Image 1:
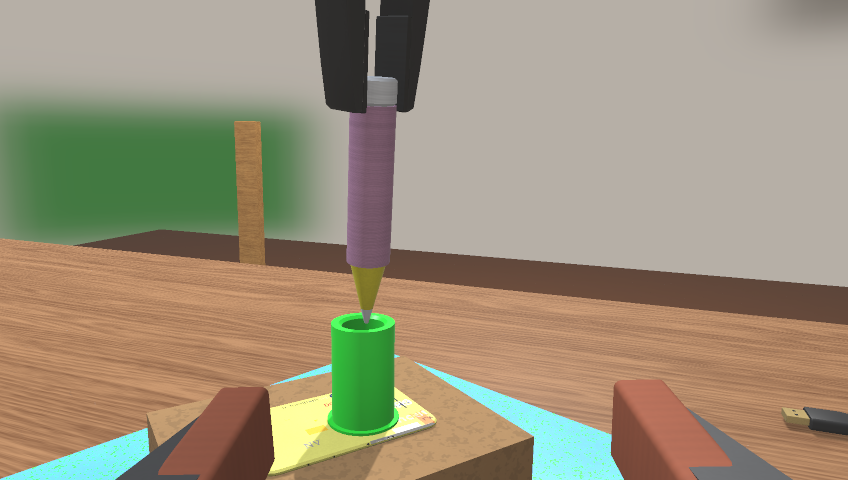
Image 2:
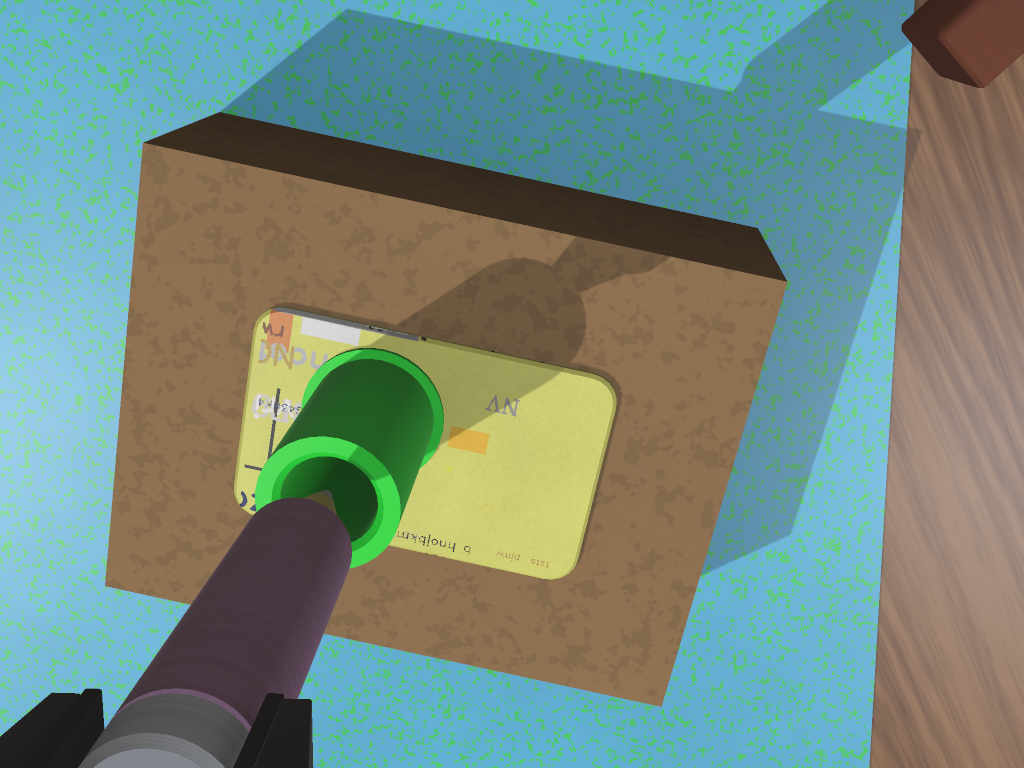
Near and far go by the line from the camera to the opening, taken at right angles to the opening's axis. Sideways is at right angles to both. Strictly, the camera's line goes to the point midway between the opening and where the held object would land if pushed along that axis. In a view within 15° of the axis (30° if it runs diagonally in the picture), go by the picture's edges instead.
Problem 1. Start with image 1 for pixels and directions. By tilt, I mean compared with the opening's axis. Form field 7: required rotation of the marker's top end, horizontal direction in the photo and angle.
Left, 2°

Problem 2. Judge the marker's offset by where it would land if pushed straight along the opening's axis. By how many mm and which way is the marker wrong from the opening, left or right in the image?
1 mm right

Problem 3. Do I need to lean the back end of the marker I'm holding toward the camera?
No.

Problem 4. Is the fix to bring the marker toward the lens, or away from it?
Away from the lens, 2 mm.
